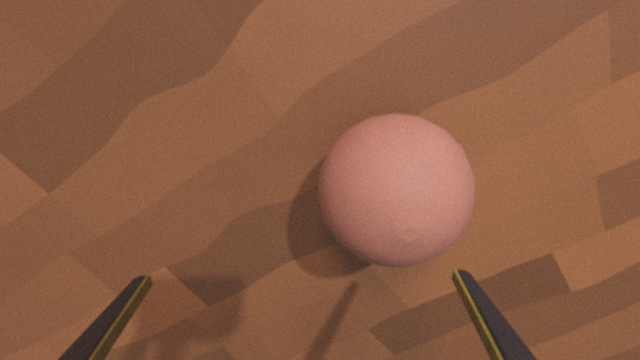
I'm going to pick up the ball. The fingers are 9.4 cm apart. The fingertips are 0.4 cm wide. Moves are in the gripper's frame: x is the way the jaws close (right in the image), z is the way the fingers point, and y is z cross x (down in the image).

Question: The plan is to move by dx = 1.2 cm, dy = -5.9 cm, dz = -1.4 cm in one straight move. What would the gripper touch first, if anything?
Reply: Nothing

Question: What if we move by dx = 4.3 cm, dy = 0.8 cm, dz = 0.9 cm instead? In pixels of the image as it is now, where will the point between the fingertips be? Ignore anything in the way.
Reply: (429, 273)

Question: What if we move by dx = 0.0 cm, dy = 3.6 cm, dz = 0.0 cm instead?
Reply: (306, 351)

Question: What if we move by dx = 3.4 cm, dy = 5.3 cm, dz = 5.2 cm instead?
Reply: (377, 281)

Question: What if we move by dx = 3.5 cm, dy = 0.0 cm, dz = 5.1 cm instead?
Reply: (386, 195)
